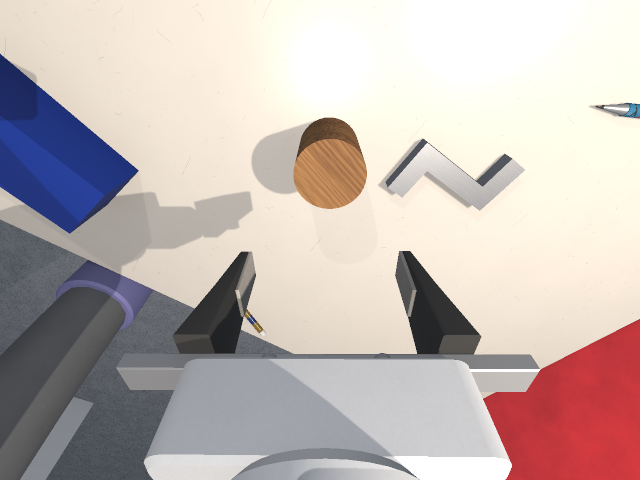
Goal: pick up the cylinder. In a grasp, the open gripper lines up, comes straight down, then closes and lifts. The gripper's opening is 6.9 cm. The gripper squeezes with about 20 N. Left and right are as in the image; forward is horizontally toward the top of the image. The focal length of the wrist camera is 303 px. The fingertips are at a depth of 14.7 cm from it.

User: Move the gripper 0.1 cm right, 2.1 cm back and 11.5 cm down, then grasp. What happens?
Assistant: It slips out as the fingers close.

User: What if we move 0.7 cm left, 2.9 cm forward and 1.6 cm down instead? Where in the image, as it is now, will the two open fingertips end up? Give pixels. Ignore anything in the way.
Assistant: (239, 194) and (384, 193)

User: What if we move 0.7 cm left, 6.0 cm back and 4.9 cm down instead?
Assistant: (267, 286) and (362, 286)
